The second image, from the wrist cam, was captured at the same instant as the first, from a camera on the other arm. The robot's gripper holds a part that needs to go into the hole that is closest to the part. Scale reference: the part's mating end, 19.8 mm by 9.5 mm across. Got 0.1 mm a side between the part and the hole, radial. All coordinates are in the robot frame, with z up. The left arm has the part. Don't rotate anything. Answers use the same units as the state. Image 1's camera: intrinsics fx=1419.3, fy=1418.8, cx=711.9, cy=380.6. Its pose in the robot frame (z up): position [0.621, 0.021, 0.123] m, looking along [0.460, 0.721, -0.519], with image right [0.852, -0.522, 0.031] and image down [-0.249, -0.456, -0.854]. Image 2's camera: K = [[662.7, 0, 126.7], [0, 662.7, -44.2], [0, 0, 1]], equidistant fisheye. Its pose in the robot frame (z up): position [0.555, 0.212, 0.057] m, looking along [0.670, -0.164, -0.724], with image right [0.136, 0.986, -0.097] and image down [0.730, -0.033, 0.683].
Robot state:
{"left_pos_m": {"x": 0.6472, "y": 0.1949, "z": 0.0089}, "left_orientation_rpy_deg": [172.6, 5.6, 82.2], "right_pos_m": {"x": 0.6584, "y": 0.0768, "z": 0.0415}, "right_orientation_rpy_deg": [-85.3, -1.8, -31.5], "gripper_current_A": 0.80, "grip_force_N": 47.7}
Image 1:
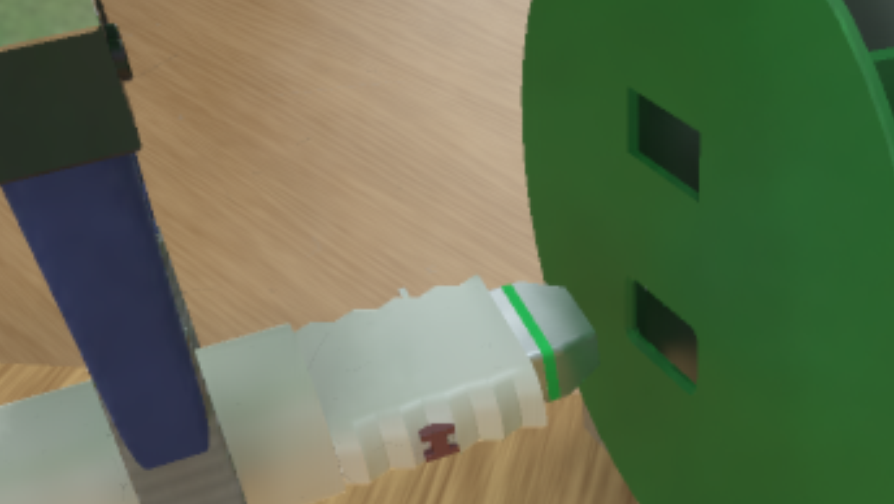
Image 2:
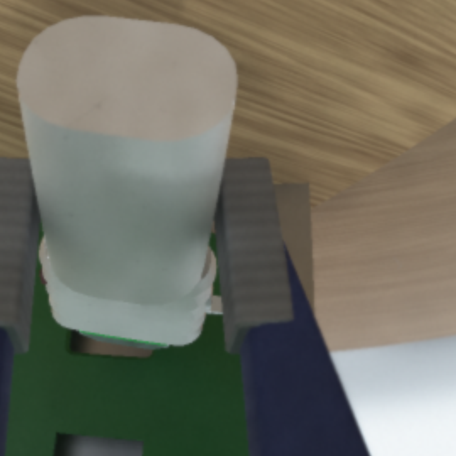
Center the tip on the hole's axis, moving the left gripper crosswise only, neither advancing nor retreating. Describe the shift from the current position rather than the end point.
{"x": 0.0000, "y": -0.0054, "z": -0.0016}
